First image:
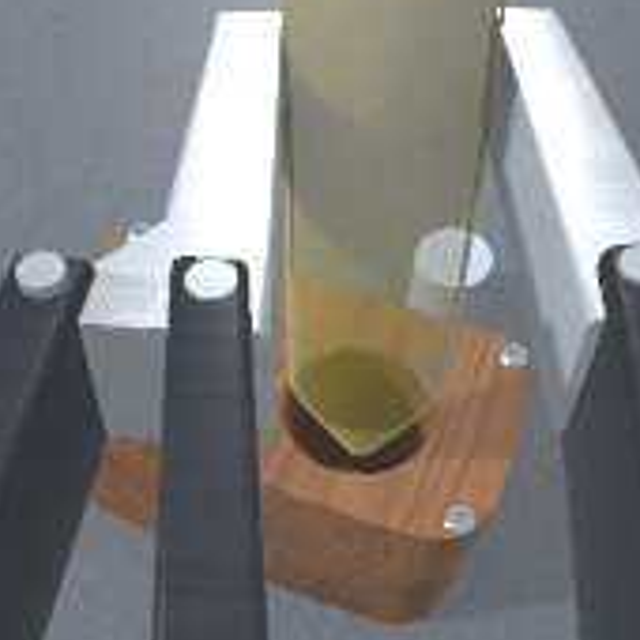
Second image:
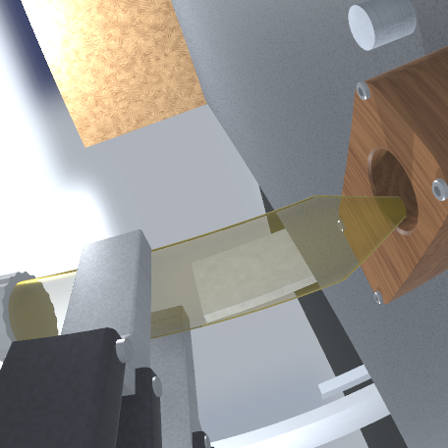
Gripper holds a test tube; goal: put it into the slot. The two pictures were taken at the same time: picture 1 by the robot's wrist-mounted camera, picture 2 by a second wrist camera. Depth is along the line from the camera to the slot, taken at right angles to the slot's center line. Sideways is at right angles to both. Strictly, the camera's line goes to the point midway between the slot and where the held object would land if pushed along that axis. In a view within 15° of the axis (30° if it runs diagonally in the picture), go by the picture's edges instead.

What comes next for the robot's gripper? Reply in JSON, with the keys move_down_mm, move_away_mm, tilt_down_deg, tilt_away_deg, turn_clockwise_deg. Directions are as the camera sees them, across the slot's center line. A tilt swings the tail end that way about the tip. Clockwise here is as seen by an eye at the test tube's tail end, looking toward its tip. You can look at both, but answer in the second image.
{"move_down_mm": -5.9, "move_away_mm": 5.4, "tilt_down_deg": 2, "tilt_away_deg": -5, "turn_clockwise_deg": 0}

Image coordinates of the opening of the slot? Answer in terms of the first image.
x=360, y=409

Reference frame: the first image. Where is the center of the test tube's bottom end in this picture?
x=361, y=440

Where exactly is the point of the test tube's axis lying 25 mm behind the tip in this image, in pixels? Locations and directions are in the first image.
x=368, y=367

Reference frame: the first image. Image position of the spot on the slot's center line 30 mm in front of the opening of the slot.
x=374, y=328

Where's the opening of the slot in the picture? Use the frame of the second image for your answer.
x=391, y=191

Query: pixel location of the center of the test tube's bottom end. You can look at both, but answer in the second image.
x=401, y=207

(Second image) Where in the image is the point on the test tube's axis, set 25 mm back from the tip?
x=329, y=237

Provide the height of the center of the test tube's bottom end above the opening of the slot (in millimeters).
1.4

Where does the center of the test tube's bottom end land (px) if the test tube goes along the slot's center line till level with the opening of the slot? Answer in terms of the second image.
x=404, y=205

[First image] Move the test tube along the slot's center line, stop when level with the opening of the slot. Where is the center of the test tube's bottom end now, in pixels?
x=360, y=443

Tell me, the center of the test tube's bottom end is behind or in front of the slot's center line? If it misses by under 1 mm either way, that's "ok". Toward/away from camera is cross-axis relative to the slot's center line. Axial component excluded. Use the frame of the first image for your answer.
In front

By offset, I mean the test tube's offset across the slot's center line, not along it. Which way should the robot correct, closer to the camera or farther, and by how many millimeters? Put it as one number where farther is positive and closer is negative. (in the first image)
+7.9 mm

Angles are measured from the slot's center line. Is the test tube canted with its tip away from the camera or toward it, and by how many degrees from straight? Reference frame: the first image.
Tip toward the camera, 5°

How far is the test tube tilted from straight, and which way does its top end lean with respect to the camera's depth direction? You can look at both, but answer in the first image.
5 degrees, top end away from the camera
